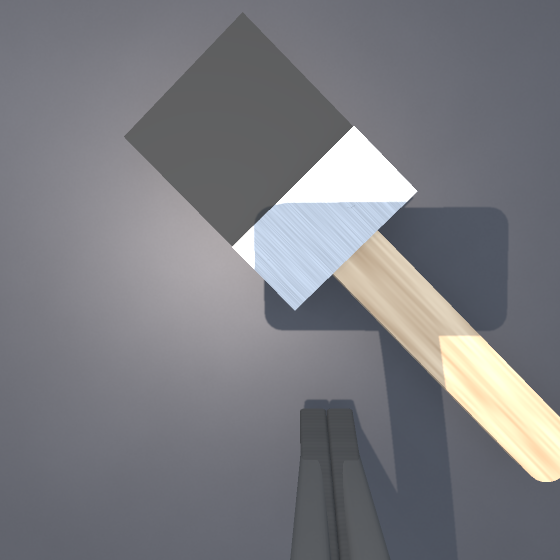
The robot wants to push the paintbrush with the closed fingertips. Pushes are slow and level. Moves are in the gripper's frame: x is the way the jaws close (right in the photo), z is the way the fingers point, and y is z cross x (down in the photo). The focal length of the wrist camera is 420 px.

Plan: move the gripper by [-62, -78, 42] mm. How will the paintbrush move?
It slides along with almost no turn.
